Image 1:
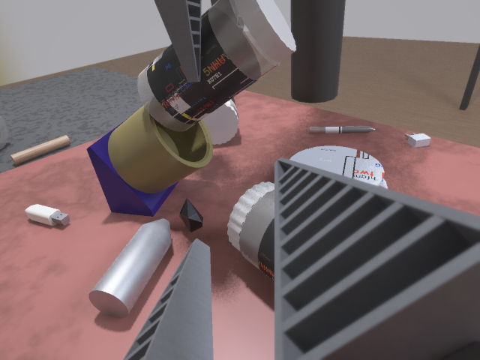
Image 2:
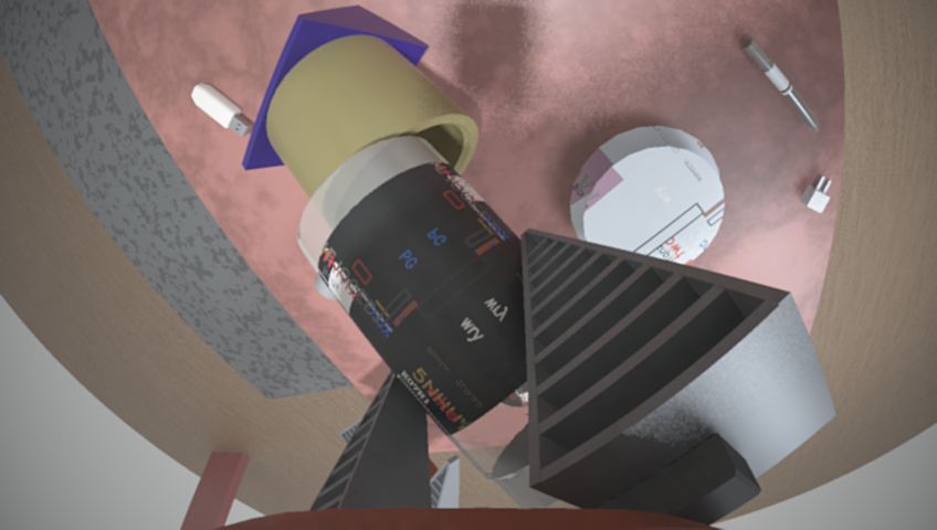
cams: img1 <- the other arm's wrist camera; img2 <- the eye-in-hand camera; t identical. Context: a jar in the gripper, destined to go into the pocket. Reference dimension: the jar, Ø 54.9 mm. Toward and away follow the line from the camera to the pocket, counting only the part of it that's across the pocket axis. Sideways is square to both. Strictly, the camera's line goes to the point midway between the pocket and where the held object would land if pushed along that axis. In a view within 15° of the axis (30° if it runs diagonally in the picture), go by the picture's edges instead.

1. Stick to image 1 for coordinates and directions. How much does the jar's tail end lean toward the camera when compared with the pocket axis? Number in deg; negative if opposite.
0
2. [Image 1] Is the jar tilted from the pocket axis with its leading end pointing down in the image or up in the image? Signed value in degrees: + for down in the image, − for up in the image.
0
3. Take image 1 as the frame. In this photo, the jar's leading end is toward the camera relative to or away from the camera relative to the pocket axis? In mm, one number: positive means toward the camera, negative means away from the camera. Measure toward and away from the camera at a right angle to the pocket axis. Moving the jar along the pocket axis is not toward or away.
1.0
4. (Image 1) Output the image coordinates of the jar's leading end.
[165, 102]
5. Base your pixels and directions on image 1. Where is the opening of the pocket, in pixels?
[184, 129]
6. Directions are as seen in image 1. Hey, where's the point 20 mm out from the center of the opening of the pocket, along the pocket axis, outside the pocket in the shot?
[201, 117]
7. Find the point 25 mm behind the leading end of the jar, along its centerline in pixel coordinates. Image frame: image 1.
[186, 84]
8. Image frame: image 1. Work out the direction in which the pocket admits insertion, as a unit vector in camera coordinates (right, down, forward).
[-0.77, 0.40, 0.50]
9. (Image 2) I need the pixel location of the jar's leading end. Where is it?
[365, 197]
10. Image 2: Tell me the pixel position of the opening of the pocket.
[410, 184]
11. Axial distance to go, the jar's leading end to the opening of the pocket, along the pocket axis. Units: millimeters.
2.5 mm
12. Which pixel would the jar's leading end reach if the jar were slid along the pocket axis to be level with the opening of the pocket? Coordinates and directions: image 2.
[361, 192]
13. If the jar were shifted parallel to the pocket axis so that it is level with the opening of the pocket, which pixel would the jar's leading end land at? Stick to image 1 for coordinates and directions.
[163, 103]
